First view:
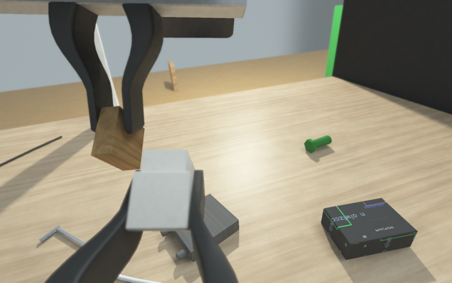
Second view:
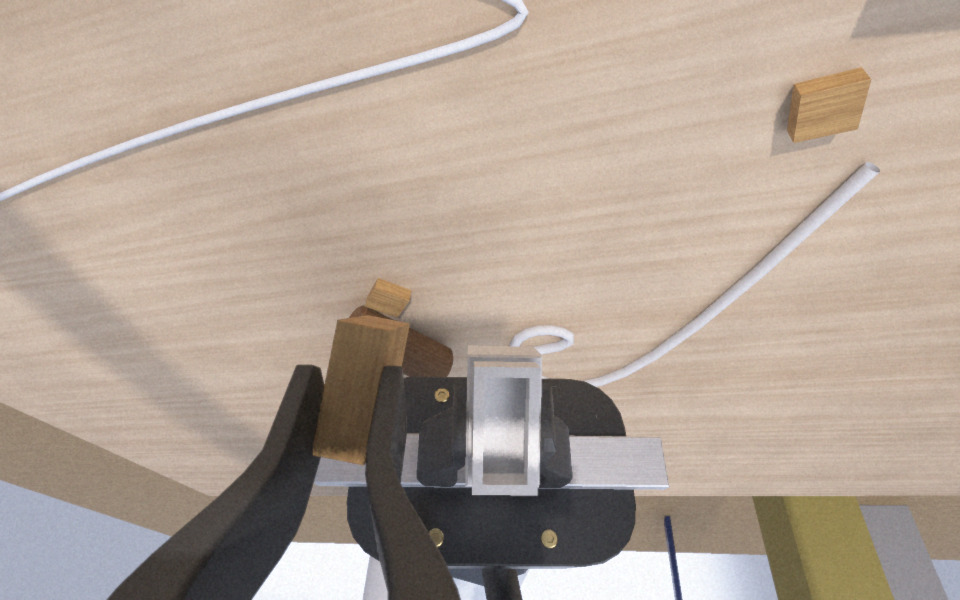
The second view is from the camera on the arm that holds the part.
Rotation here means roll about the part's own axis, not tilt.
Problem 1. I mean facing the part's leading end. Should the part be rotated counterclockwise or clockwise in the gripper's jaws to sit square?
clockwise
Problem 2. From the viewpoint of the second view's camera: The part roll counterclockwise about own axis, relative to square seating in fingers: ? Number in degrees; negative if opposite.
-10.3
